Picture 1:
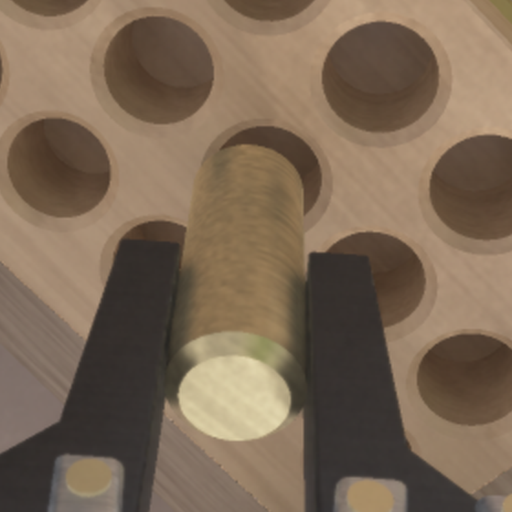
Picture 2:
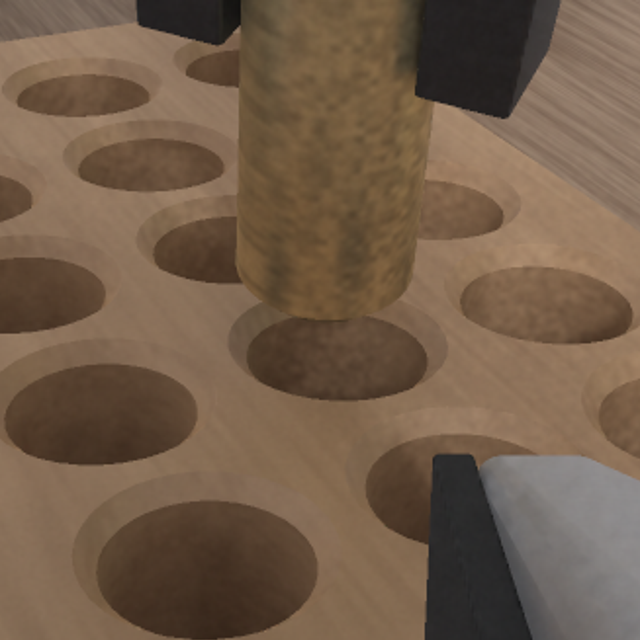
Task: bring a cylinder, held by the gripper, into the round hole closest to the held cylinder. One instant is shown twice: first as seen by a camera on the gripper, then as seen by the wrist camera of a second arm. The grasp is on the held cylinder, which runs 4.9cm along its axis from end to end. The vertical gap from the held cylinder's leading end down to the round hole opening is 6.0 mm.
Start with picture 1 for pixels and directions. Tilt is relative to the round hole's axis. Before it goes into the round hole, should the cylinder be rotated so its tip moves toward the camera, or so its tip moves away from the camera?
It should be rotated so its tip moves away from the camera.

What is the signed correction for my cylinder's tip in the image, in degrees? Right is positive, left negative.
7°

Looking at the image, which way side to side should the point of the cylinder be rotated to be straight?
Right

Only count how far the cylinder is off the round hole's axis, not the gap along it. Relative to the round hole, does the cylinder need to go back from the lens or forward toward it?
Back from the lens, 0.9 mm.

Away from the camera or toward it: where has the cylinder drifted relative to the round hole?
Toward it

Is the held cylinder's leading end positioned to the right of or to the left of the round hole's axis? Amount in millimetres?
left, 2.5 mm

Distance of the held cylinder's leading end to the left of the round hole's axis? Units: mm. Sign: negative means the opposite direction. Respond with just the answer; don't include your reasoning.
2.5

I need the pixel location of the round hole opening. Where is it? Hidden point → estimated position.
x=265, y=182

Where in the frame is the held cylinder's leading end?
x=248, y=186

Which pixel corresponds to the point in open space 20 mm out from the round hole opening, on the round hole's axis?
x=251, y=231

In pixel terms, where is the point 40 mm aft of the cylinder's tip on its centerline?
x=237, y=348

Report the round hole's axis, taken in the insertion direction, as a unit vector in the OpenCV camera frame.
[0.16, -0.34, 0.93]

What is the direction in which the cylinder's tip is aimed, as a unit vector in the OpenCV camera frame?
[0.07, -0.50, 0.86]

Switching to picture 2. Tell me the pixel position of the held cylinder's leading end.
x=323, y=278

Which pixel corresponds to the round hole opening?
x=337, y=341

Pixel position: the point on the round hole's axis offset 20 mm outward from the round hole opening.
x=345, y=157

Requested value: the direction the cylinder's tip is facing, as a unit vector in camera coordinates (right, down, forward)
[-0.03, 0.69, 0.72]

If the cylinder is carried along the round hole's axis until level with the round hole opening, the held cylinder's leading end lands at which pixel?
x=321, y=330

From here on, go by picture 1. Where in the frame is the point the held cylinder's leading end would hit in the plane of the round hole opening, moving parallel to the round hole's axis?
x=252, y=173

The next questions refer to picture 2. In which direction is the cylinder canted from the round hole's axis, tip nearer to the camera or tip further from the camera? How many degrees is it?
further, 11 degrees

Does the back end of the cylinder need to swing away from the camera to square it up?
Yes

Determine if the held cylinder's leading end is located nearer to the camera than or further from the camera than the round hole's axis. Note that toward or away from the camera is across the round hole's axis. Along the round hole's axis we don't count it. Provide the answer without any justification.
further

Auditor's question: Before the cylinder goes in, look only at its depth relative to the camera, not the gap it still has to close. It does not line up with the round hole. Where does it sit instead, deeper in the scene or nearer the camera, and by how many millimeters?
Deeper in the scene, 2.1 mm
